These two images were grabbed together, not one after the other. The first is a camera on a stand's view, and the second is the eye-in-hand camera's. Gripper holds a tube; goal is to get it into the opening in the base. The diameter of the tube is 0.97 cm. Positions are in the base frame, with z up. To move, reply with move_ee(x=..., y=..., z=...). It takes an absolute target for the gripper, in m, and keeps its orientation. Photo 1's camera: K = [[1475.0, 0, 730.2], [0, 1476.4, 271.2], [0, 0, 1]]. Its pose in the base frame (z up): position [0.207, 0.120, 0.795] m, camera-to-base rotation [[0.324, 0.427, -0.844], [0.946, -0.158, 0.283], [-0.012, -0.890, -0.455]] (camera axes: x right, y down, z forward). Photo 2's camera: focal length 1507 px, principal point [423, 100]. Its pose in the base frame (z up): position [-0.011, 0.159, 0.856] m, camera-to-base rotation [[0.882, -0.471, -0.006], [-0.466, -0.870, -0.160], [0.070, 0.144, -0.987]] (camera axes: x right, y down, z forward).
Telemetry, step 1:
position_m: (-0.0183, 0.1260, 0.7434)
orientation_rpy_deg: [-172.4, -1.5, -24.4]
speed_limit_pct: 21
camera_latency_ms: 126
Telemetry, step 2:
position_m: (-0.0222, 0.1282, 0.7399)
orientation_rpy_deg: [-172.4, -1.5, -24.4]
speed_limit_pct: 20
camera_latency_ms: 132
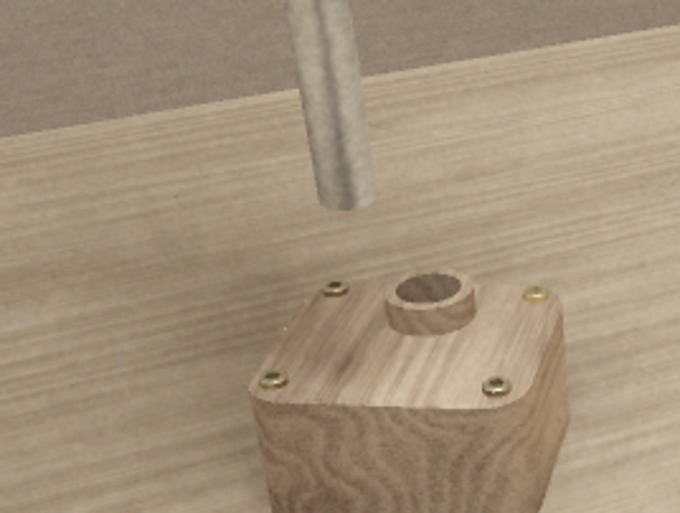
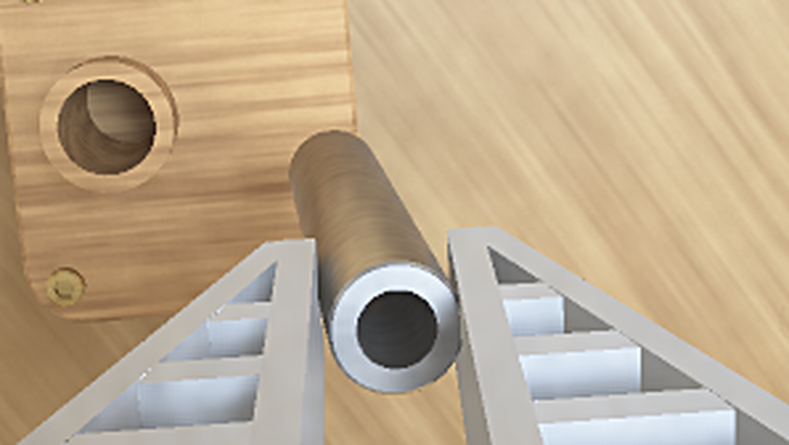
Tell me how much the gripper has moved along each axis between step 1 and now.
(-0.0039, 0.0022, -0.0035)
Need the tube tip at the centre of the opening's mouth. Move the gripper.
move_ee(x=-0.0475, y=0.1418, z=0.7078)
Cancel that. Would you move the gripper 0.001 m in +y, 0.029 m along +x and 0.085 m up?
move_ee(x=0.0068, y=0.1292, z=0.8249)
